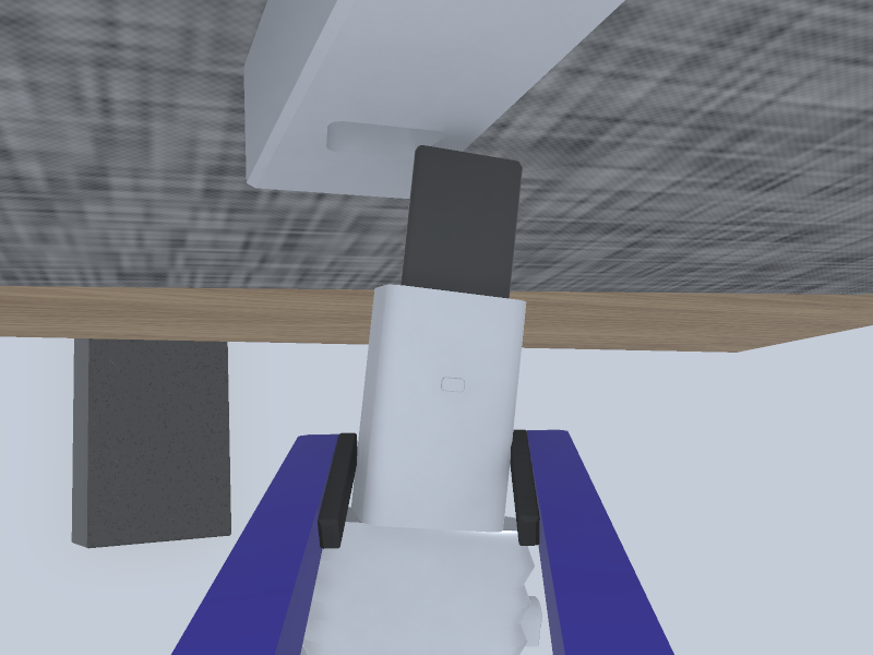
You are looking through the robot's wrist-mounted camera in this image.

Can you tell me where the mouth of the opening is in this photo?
(380, 141)
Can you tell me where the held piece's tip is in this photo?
(463, 159)
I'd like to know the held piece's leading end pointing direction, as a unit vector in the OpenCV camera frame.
[0.10, -0.99, 0.03]
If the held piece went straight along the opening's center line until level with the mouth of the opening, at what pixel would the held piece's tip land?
(461, 140)
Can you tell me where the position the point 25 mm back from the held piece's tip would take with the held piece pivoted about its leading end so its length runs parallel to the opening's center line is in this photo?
(476, 341)
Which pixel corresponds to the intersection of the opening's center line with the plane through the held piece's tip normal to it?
(381, 160)
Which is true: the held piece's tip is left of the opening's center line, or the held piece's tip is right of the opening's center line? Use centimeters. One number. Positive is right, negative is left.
1.1
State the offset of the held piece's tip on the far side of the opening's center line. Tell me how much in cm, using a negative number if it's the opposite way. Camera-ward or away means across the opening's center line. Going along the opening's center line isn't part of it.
0.1
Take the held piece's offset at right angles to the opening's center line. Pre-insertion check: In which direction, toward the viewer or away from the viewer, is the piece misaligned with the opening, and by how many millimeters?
Away from the viewer, 1 mm
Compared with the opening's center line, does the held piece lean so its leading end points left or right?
right
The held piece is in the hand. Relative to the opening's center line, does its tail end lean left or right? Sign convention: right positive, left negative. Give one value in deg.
-10
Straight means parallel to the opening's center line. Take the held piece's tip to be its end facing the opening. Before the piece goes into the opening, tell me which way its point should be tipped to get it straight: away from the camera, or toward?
Away
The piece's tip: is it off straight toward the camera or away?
Toward, by 8°.
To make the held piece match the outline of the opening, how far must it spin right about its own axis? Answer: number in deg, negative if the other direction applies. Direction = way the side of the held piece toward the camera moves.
7
